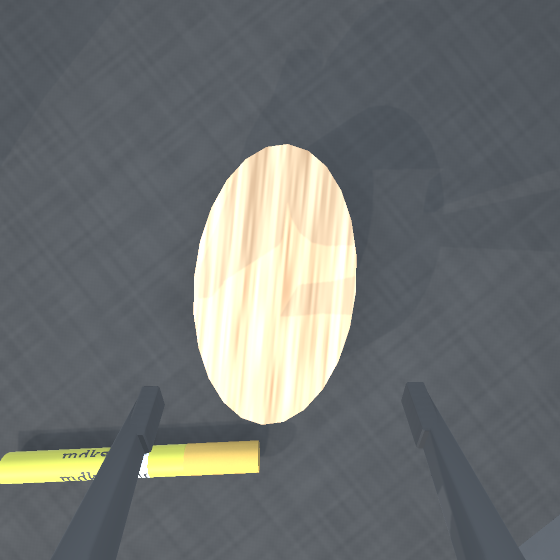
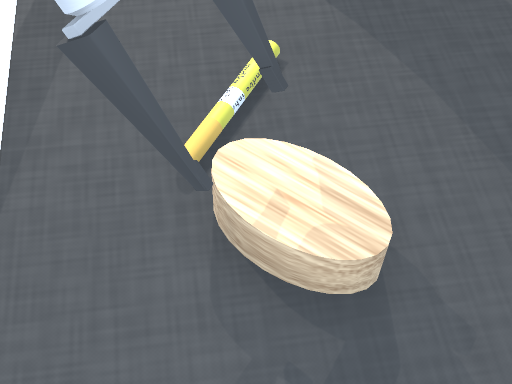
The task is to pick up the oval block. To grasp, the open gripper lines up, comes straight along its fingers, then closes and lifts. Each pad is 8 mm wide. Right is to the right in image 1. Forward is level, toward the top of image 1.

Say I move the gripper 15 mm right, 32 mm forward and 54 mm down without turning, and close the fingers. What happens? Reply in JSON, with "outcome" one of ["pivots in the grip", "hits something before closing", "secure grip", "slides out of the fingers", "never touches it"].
{"outcome": "hits something before closing"}

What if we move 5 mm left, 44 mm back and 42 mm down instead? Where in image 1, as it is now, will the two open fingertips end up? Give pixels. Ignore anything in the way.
[180, 460] and [362, 458]

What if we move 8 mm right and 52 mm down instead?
[213, 362] and [385, 359]
